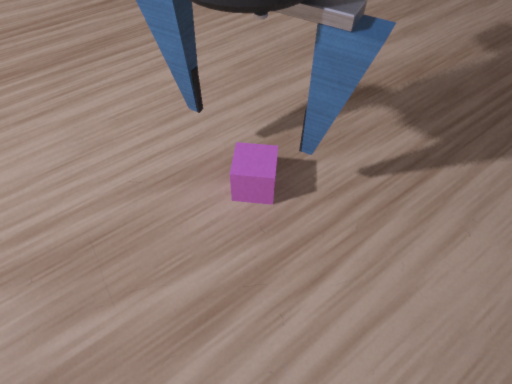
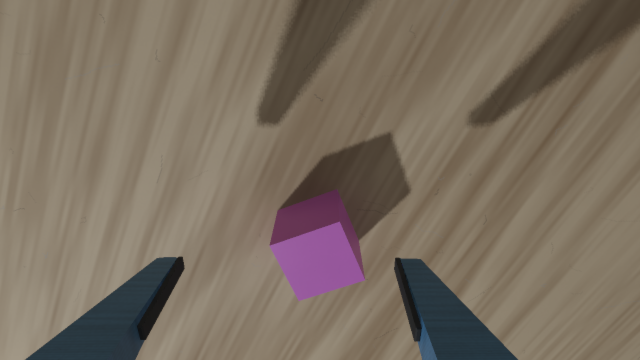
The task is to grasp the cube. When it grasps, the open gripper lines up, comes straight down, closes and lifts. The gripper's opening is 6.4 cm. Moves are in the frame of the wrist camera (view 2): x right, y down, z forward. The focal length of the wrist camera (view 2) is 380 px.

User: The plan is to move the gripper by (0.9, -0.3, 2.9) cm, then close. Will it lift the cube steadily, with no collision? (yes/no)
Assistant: yes

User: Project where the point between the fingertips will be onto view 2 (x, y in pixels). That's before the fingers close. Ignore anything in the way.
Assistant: (318, 237)
